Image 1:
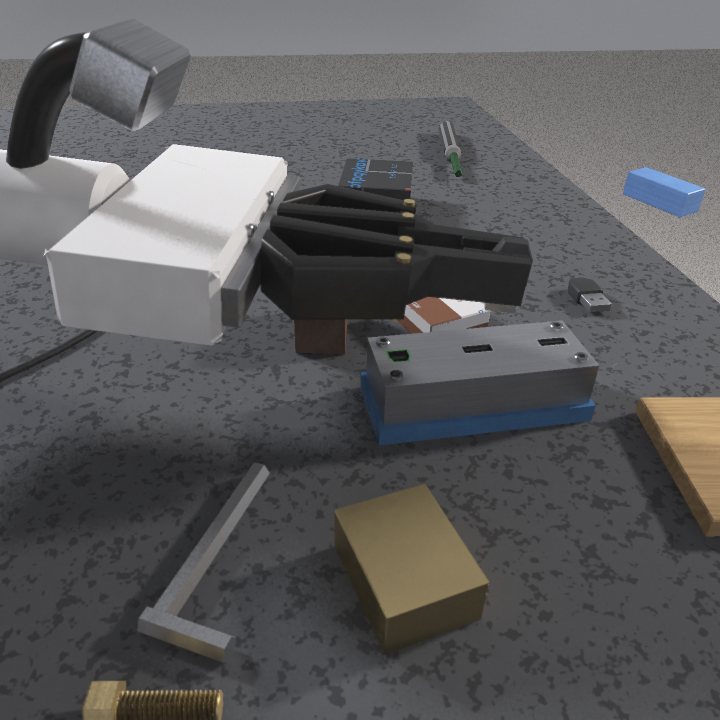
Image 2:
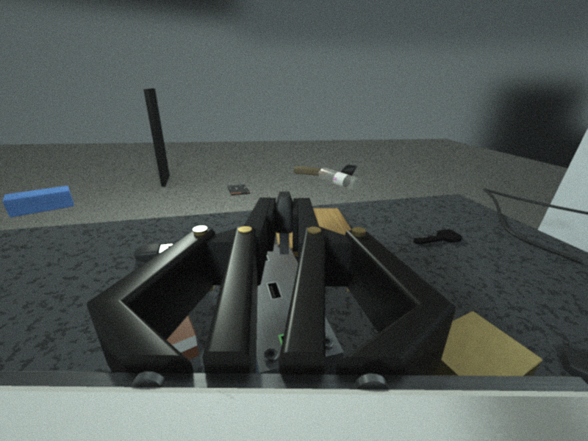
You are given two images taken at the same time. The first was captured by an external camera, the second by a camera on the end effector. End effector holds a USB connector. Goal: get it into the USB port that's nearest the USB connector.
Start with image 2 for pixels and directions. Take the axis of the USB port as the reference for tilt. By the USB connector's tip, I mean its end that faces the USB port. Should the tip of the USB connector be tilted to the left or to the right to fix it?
The tip should be tilted to the left.
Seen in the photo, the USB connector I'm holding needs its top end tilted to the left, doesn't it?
No
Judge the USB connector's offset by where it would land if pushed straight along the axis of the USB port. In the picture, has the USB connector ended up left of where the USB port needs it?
No
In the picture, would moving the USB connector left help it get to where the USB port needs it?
Yes
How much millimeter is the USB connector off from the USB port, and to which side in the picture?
5 mm to the right
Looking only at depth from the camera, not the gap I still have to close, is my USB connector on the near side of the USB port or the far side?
It's on the far side.
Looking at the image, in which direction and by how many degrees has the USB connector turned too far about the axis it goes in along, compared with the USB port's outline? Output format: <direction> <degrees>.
clockwise 17
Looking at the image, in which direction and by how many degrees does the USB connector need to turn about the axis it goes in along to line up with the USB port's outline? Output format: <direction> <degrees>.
counterclockwise 17
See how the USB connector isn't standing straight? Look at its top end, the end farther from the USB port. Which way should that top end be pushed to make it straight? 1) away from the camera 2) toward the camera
2
